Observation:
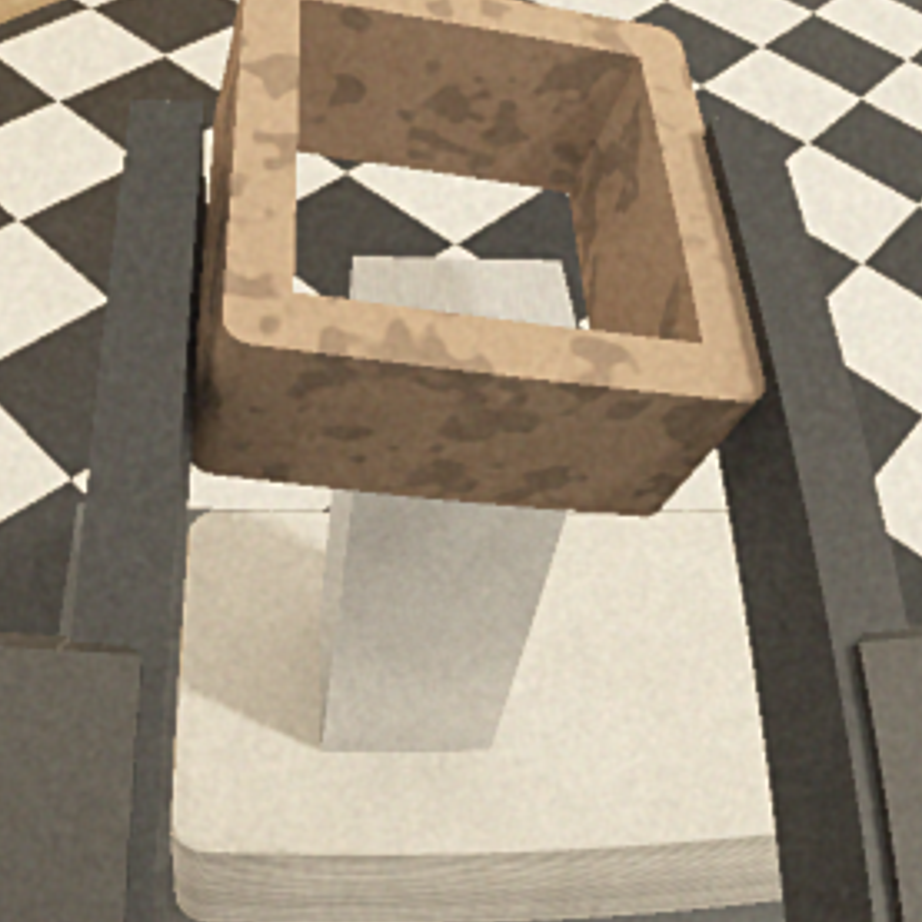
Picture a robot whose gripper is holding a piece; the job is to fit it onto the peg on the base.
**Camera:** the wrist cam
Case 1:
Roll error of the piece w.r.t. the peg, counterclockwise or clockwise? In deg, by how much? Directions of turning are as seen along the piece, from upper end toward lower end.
0°
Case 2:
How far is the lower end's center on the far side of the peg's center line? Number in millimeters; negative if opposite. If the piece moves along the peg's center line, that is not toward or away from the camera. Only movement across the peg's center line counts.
-11.1
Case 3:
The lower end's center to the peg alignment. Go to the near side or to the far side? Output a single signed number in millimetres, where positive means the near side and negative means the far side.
-11.1
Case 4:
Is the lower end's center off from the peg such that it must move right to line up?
Yes
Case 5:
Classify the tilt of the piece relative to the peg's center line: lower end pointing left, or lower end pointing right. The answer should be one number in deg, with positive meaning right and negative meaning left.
-11
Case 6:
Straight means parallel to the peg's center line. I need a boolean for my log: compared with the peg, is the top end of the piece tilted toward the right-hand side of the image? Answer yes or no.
yes
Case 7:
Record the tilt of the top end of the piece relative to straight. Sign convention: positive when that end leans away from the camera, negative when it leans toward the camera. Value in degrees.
-10°
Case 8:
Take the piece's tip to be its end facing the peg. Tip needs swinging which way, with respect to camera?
Toward the camera.
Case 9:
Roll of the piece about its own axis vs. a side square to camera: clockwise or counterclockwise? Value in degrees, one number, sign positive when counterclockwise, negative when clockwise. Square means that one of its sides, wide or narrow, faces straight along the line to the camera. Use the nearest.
+22
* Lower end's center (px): (426, 299)
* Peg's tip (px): (469, 331)
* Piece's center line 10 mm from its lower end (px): (476, 191)
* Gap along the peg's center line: 12.2 mm
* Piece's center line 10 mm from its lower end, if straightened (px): (444, 164)
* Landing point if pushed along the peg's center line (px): (407, 436)
